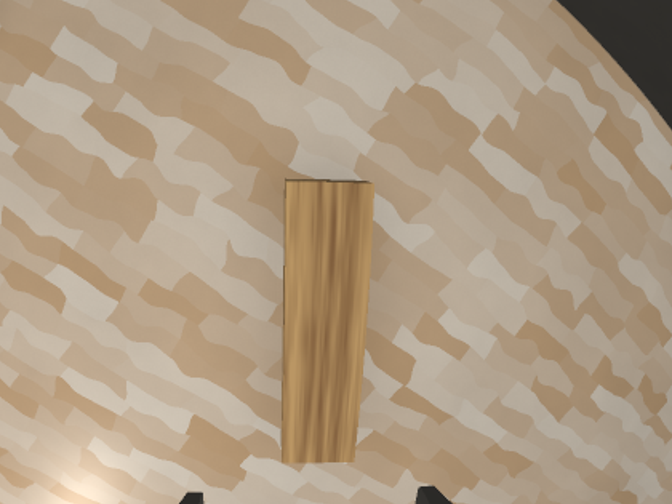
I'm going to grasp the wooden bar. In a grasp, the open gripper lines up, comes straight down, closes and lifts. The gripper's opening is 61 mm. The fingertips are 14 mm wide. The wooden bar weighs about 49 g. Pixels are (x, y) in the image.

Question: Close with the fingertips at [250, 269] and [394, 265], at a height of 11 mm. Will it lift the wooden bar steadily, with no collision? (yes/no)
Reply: yes
